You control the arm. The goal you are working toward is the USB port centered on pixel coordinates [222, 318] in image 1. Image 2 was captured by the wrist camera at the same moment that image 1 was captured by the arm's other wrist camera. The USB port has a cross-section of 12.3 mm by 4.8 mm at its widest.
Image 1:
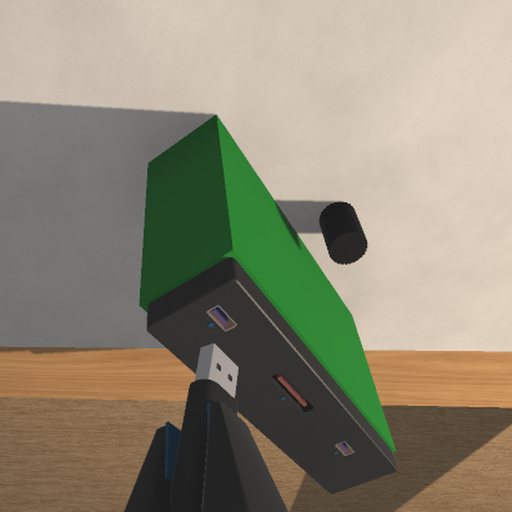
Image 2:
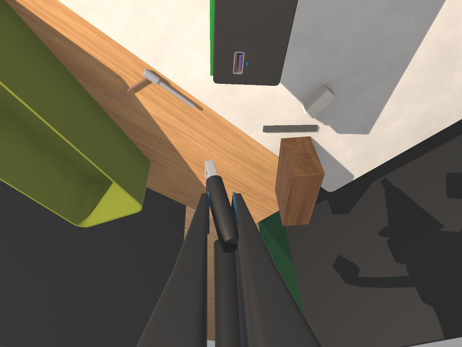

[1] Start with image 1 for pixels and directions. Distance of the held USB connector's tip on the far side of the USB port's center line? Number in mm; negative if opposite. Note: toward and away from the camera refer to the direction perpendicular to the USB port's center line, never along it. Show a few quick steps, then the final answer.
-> Image 1: tip at [219, 357], USB port at [222, 318]
Image 2: tip at [208, 168], USB port at [238, 63]
Let g be the gap along the axis, d the offset away from image 1's camera, and s the offset to the right in image 1
s ≈ -1.7 mm
In image 1 it looks 10.2 mm out along the axis: 0.68 g + 0.73 d = 10.2
In image 2 it looks 48.4 mm out along the axis: 0.44 g - 0.64 d - 0.64 s = 48.4
Solving: g = 54.3 mm, d = -36.6 mm
Answer: -36.6

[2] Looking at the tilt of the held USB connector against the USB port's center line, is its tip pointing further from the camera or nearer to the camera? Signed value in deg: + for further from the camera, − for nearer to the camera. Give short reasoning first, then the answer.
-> If it were straight, the held USB connector would be seen about 47° from end-on
It's seen about 53° from end-on
Its back end leans 53 - 47 = 6° further from the camera, so its tip points nearer to the camera
Answer: -6

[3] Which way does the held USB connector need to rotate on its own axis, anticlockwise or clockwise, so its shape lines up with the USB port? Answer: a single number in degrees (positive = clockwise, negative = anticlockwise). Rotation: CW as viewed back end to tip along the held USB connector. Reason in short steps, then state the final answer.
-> Across its tip, its midline runs from [213, 359] to [226, 355]
Matched to the USB port, that would run from [213, 359] to [226, 355]
So it's rolled about 0°
Answer: 0

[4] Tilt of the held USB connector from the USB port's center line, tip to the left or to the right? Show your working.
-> Tip at [219, 357]
30 mm back along its center line: [204, 458]
If it were straight, that would be at [227, 451]
The difference has a component of 23.3 px to the left
At about 4.28 px/mm, that's 23.3 / 4.28 = 5.4 mm
Its back end leans asin(5.4 / 30) = 10° that way, so its tip points to the right
Answer: Right
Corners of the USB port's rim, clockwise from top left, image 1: [207, 311], [218, 306], [235, 325], [225, 330]
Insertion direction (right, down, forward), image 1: [-0.06, -0.75, 0.66]
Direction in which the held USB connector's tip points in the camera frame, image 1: [0.11, -0.81, 0.57]
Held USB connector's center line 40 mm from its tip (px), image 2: [227, 232]
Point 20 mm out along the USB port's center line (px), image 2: [241, 80]
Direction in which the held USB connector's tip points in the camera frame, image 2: [-0.26, -0.73, 0.63]
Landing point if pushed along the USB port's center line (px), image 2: [208, 109]
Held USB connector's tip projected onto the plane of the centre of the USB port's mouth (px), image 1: [210, 238]

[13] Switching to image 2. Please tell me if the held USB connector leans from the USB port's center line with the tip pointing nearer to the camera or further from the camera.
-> Nearer
